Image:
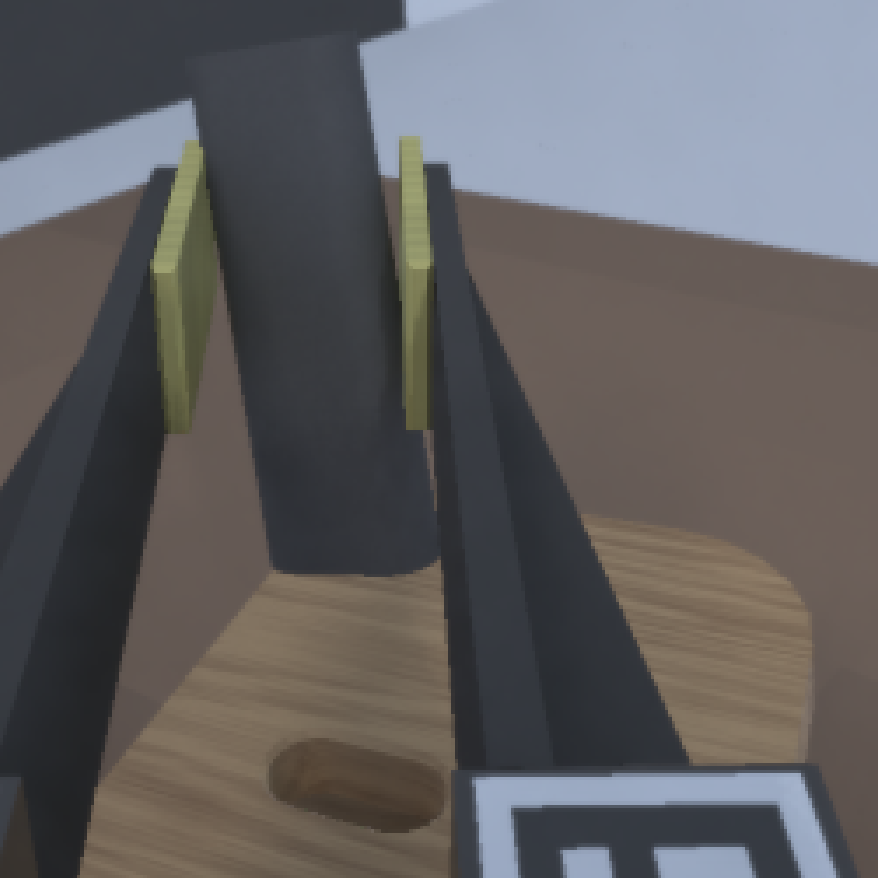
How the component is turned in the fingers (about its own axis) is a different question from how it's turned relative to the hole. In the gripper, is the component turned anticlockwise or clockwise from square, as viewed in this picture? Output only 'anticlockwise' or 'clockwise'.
clockwise
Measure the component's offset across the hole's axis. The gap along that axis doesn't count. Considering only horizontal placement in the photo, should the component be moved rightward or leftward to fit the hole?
It should be moved leftward.
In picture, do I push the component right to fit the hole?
No
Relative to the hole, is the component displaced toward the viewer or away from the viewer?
Away from the viewer
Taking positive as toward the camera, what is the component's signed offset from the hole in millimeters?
-1 mm
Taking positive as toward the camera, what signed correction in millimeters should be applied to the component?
+1 mm
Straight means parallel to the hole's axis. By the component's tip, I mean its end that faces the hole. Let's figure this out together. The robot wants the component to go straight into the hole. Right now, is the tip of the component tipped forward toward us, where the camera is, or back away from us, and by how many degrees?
Forward toward us, 11 degrees.
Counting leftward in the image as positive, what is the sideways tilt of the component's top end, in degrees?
4°
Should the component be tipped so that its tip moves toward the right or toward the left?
Its tip should move toward the left.
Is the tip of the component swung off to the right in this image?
Yes.
